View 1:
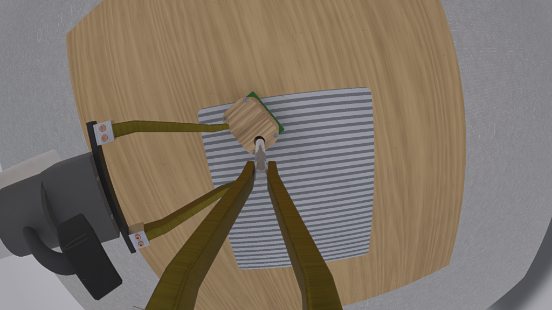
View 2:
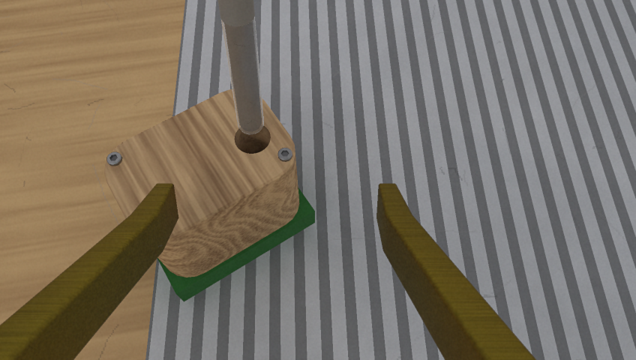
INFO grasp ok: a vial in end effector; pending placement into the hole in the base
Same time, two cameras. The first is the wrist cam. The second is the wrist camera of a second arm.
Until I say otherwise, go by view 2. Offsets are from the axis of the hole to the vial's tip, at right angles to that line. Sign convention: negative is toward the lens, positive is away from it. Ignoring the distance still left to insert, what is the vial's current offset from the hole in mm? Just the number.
1.3
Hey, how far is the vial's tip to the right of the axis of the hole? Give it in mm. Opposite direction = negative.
0.4
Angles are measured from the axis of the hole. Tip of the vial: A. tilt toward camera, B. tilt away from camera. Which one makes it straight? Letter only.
B
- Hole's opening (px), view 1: (259, 141)
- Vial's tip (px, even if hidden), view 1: (260, 142)
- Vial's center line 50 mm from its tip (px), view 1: (260, 158)
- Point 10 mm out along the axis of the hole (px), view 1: (258, 143)
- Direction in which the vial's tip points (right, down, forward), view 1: [-0.09, -0.32, 0.94]
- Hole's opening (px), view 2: (252, 138)
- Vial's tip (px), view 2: (251, 125)
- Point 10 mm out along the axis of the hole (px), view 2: (248, 121)
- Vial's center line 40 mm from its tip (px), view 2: (239, 26)
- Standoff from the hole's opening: 5.6 mm
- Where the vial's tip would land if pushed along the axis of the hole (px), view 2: (253, 134)
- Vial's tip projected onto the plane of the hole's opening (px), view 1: (260, 141)
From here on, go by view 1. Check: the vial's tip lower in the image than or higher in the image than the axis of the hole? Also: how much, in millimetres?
Higher, 0.1 mm
